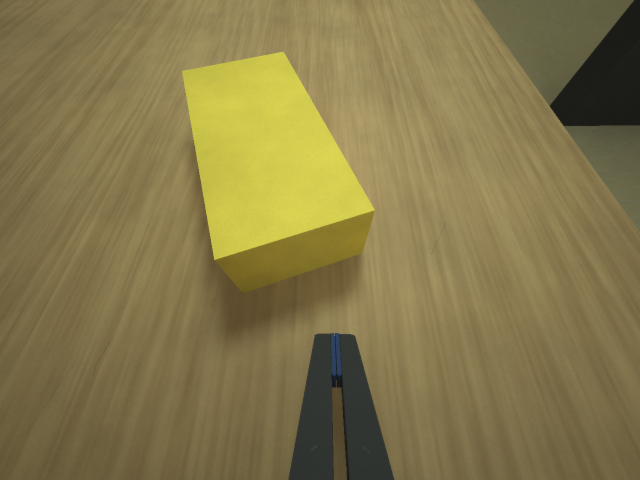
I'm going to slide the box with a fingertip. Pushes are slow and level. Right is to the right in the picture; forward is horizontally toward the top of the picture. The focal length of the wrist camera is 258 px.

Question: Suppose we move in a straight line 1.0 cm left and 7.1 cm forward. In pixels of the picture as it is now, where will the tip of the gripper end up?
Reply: (314, 206)

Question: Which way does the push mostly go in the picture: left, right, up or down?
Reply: up

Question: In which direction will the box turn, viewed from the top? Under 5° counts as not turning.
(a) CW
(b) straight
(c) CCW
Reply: c

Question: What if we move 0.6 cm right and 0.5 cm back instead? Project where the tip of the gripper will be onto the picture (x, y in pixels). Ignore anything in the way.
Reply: (350, 351)
